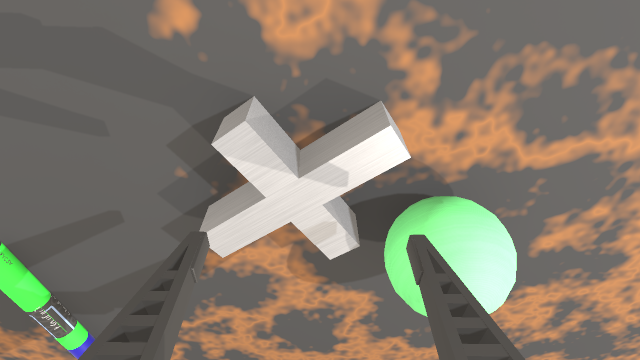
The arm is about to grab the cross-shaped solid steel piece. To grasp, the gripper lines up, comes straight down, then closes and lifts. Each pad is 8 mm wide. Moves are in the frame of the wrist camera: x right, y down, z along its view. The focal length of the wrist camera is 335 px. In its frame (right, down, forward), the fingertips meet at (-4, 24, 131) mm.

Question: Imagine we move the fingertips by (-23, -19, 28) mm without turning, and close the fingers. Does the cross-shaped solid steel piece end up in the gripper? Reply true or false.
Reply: true

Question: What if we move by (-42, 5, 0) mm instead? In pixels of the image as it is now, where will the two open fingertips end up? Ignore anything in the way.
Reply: (101, 251) and (302, 254)
